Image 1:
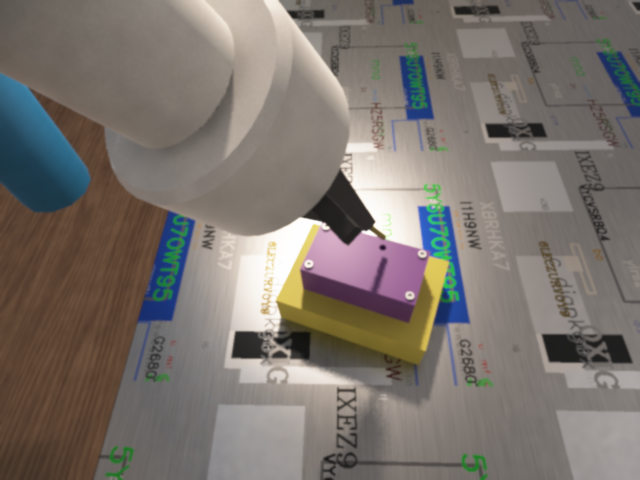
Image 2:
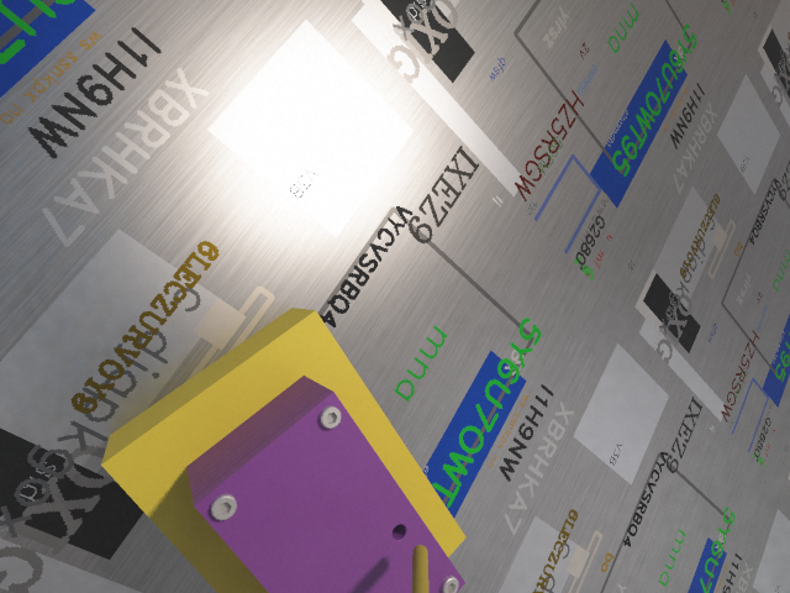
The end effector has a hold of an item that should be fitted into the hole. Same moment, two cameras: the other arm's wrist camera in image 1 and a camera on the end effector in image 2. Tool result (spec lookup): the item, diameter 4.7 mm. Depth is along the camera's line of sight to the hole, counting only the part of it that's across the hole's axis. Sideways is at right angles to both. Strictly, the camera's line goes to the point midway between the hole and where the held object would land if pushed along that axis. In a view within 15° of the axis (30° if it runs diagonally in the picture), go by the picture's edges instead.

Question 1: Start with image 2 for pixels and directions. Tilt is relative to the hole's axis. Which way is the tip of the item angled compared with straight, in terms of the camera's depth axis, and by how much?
Away from the camera, 21°
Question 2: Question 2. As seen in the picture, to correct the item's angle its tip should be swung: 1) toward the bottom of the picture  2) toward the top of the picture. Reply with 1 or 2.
1
